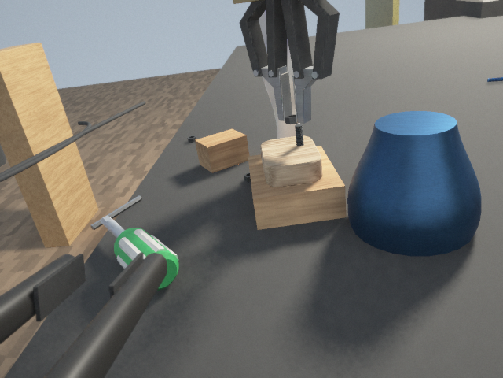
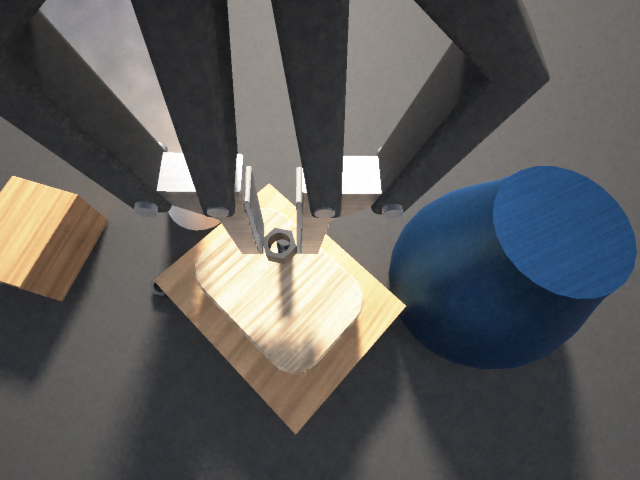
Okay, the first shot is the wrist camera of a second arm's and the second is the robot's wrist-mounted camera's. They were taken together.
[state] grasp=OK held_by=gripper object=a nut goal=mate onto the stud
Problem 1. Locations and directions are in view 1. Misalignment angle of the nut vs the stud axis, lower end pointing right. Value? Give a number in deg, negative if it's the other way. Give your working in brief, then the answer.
Lower end at [292, 122]
10 mm back along its center line: [291, 109]
If it were straight, that would be at [291, 109]
The difference has a component of 0.5 px left
At about 1.36 px/mm, that's 0.5 / 1.36 = 0.4 mm
Its top leans asin(0.4 / 10) = 2° that way, so its lower end points right
Answer: 2

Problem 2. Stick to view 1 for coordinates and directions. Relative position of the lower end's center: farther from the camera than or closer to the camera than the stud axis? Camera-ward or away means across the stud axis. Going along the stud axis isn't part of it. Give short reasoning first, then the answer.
View 1: lower end at [292, 122], stud at [298, 125]
View 2: lower end at [281, 249], stud at [284, 237]
Let g be the gap along the axis, d the offset away from view 1's camera, and s the offset to the right in view 1
s ≈ -4.0 mm
In view 1 it looks 2.2 mm out along the axis: 0.95 g + 0.31 d = 2.2
In view 2 it looks -3.6 mm out along the axis: 0.38 g + 0.78 d + 0.5 s = -3.6
Solving: g = 3.5 mm, d = -3.8 mm
Answer: Closer

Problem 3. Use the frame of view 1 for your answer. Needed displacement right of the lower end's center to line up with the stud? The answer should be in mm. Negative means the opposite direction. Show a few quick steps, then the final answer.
Lower end at [292, 122], stud at [298, 125]
Gap along the axis ≈ 3.5 mm
Pushed straight on, it lands at [293, 127]
Its miss has a component of 5.4 px left
Scale that way ≈ 1.33 px/mm
Offset = 5.4 / 1.33 = 4.1 mm
Answer: 4.1

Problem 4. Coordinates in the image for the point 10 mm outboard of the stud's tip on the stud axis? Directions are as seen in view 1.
[297, 112]

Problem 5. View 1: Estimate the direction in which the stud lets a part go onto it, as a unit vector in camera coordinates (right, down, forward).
[0.13, 0.89, 0.44]

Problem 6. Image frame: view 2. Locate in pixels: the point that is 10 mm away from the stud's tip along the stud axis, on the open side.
[283, 225]

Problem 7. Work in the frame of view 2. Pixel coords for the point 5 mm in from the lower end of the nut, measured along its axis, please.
[279, 242]

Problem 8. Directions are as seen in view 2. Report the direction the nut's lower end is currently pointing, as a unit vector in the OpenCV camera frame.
[0.03, 0.41, 0.91]

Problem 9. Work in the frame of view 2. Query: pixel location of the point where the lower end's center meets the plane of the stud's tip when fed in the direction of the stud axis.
[281, 253]
